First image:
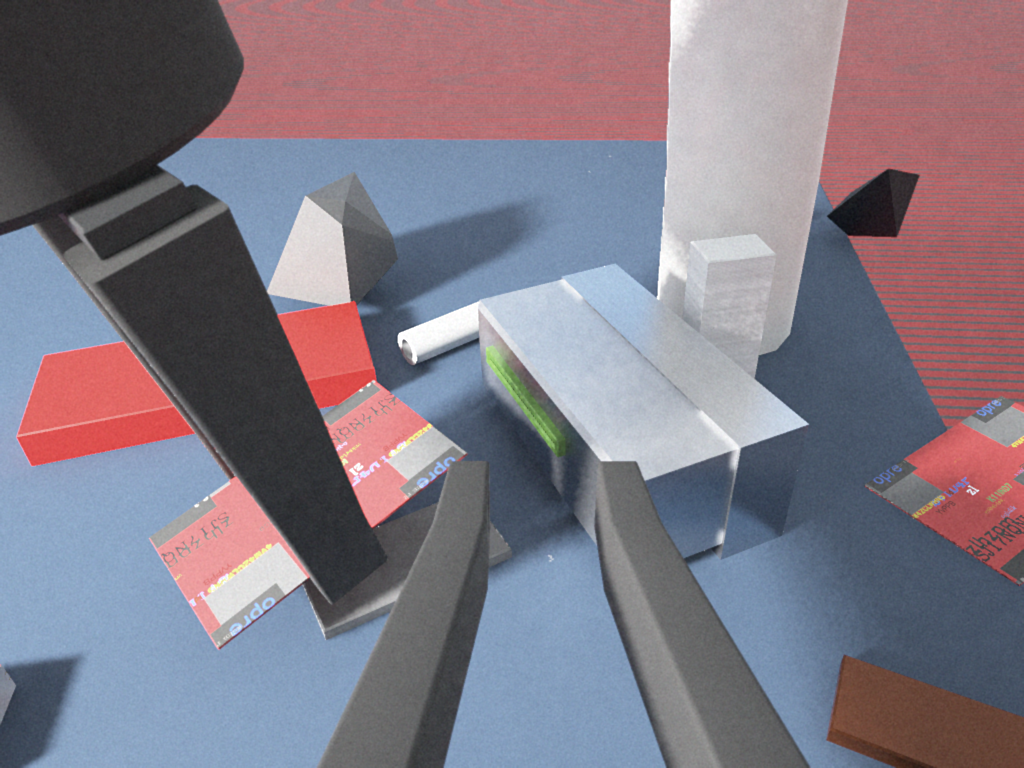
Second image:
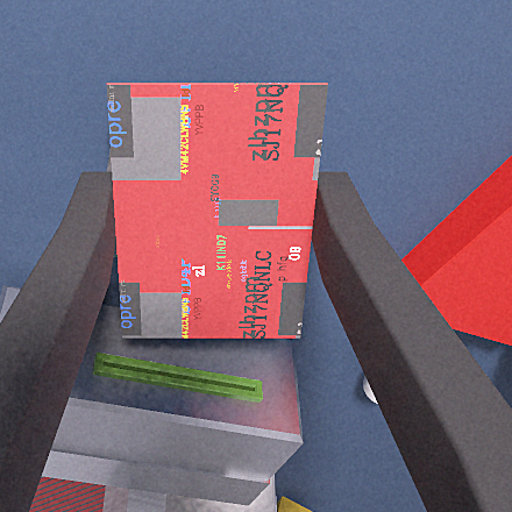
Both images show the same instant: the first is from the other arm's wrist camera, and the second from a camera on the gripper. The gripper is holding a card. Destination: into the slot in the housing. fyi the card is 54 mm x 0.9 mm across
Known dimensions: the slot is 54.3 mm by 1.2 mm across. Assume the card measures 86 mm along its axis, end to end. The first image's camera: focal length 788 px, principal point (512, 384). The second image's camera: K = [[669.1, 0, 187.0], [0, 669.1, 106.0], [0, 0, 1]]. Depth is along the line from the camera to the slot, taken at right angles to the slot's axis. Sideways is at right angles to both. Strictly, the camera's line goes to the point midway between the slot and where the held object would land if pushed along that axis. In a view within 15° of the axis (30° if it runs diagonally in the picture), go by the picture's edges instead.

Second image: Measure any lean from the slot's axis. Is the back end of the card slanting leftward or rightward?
It slants leftward.

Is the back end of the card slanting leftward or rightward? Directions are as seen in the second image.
It slants leftward.

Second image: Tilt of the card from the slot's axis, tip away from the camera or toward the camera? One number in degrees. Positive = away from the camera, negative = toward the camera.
-5

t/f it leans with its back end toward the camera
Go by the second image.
false

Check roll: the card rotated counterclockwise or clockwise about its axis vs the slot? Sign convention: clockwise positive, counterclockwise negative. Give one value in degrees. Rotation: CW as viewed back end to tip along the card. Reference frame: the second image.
0

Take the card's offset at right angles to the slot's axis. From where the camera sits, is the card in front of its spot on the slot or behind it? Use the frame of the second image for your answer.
in front

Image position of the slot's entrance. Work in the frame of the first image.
(518, 398)

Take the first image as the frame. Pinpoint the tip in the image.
(417, 414)

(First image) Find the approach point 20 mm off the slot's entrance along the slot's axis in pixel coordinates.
(464, 414)

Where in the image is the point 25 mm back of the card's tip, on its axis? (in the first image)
(355, 460)

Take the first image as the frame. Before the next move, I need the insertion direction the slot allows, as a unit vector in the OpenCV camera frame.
[0.92, -0.26, 0.30]

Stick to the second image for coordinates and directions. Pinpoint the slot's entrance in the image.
(180, 375)

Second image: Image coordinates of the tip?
(211, 337)

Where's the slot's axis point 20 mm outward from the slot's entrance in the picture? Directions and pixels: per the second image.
(197, 346)

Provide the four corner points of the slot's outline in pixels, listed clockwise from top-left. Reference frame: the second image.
(106, 360), (252, 386), (252, 389), (106, 364)

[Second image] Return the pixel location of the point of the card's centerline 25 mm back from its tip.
(212, 274)

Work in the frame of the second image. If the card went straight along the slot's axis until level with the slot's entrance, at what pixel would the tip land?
(179, 390)

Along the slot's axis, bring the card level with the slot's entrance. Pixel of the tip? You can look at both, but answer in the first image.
(518, 385)

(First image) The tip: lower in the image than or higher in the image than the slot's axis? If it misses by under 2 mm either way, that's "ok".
Higher

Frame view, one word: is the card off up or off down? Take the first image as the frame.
up
